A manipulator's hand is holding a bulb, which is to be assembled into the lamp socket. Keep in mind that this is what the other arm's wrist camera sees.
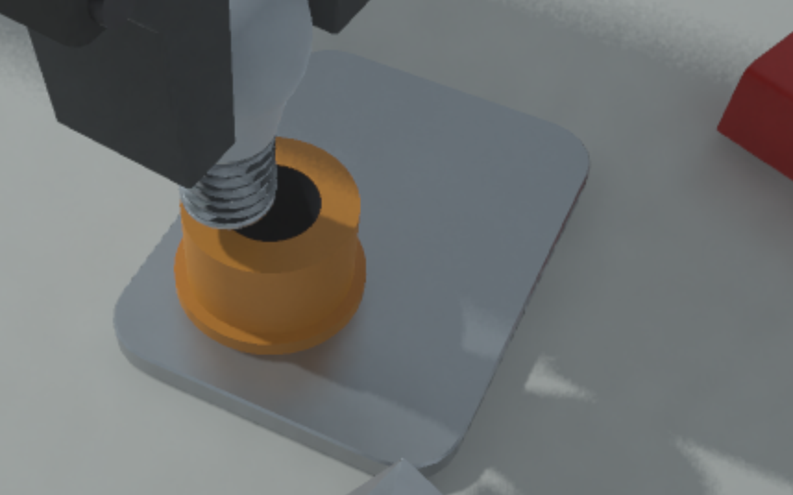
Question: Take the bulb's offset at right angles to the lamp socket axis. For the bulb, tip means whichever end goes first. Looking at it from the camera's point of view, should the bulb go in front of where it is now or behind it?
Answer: behind

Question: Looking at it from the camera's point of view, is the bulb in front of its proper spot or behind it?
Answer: front

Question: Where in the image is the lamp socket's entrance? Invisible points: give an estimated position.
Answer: (270, 202)

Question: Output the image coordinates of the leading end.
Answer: (228, 195)

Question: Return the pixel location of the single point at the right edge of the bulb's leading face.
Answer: (274, 194)

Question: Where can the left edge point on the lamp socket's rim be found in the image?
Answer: (218, 203)

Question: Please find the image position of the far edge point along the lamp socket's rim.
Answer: (268, 164)

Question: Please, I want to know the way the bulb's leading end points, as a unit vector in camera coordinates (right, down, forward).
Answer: [0.00, 0.53, 0.85]

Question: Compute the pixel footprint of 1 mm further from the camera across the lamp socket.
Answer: 5.1

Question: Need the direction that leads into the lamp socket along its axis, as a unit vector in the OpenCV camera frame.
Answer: [0.00, 0.53, 0.85]

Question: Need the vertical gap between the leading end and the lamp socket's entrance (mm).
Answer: 5

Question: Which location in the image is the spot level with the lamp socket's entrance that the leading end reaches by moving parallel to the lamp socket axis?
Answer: (229, 218)

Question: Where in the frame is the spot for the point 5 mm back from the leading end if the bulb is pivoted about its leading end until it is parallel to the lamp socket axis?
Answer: (226, 170)

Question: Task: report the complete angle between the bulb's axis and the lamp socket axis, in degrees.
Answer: 0.0
